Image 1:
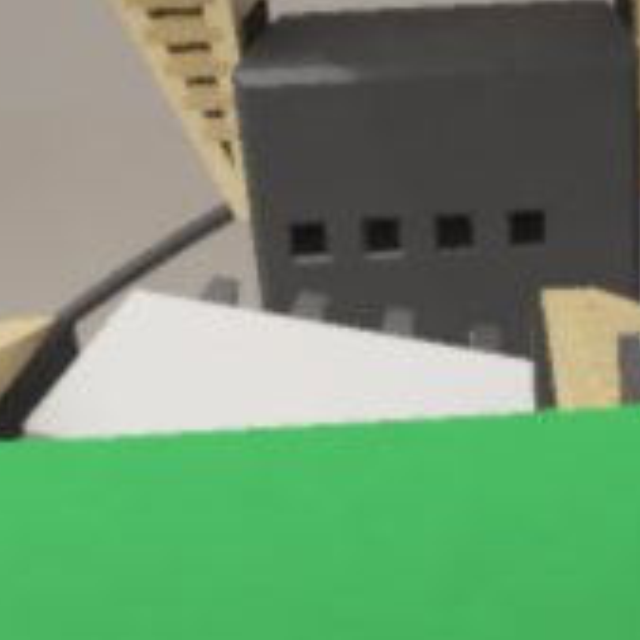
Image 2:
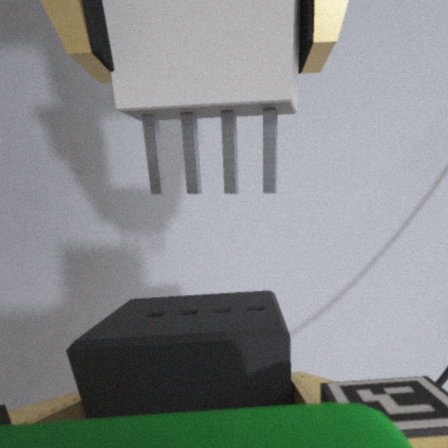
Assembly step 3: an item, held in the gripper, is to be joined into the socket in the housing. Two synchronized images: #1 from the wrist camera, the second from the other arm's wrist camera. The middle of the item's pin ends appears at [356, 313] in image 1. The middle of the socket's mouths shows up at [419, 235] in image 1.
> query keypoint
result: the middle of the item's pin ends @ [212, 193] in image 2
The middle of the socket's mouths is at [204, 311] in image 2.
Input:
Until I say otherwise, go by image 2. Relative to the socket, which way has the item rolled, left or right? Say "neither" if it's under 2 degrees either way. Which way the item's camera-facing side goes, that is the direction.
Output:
left
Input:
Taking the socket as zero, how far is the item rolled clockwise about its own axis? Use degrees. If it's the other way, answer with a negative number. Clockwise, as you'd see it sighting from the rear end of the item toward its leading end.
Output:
13
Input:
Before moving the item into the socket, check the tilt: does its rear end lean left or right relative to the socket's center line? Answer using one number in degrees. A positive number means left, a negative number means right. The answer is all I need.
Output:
-3
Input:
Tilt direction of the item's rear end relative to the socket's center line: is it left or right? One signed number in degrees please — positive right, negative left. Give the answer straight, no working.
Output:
3
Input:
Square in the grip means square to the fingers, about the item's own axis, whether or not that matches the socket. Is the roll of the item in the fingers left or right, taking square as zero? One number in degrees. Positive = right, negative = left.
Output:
-13
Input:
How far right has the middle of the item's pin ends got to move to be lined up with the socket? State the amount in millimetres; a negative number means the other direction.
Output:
-4.7
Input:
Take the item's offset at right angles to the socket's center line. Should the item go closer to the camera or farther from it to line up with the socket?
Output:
Farther
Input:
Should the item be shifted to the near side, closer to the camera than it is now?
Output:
No
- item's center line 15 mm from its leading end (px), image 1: [331, 382]
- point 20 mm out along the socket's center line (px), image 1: [411, 302]
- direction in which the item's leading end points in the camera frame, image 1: [0.01, -0.39, 0.92]
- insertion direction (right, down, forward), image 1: [-0.04, -0.39, 0.92]
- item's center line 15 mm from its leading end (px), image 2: [208, 104]
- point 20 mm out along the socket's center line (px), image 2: [193, 219]
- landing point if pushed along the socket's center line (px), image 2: [224, 311]
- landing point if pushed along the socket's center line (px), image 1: [374, 229]
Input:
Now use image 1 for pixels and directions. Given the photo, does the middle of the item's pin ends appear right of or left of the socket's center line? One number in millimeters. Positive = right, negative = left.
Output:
-4.9
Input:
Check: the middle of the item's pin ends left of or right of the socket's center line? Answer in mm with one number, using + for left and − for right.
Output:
4.9
